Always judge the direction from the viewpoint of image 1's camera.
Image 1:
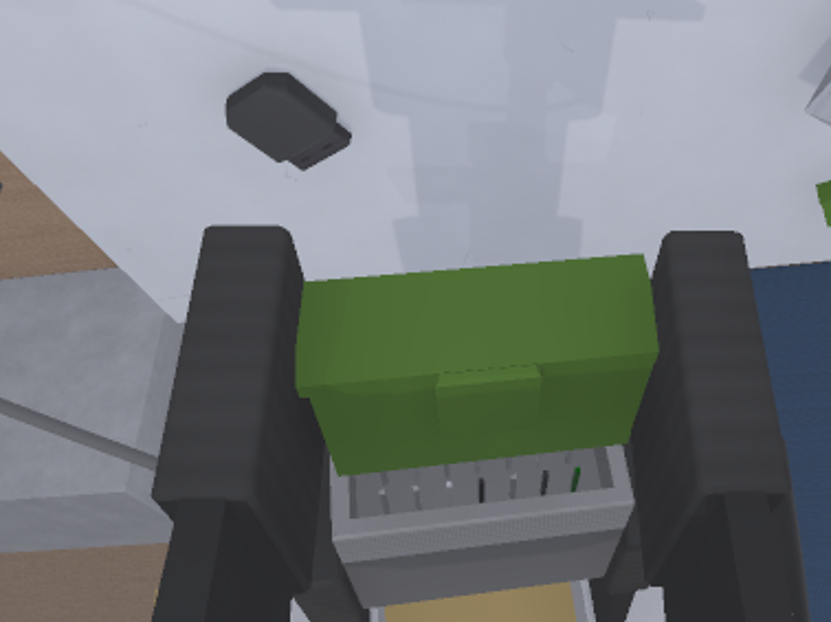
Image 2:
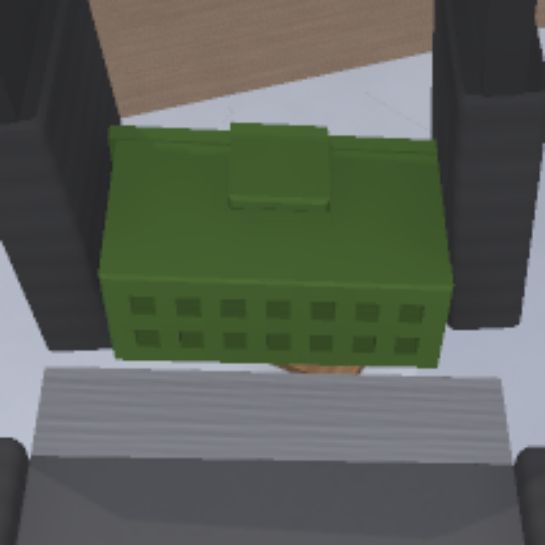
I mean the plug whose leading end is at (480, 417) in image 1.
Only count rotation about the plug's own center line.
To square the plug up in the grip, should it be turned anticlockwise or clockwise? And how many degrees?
6° clockwise
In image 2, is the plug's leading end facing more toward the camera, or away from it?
Toward
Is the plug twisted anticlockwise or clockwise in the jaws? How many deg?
6° anticlockwise
